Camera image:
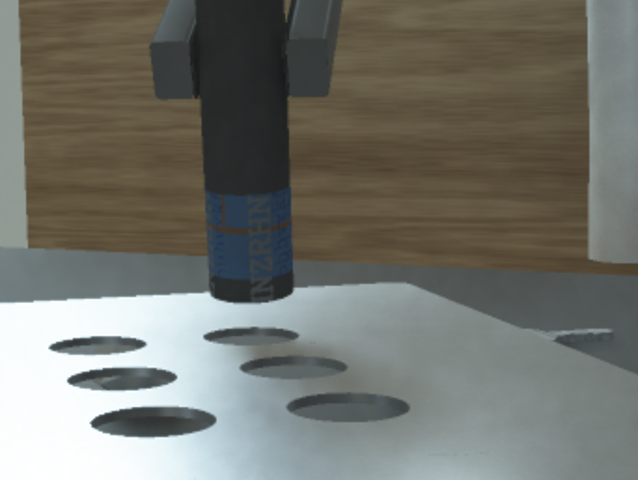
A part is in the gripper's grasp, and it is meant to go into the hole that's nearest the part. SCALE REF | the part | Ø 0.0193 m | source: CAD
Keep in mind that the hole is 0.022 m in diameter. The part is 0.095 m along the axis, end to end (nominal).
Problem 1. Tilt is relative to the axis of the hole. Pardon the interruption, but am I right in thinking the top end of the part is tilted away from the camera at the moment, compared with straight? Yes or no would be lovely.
No
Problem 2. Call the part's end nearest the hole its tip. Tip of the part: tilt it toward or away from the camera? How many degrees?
Toward, 8.4°
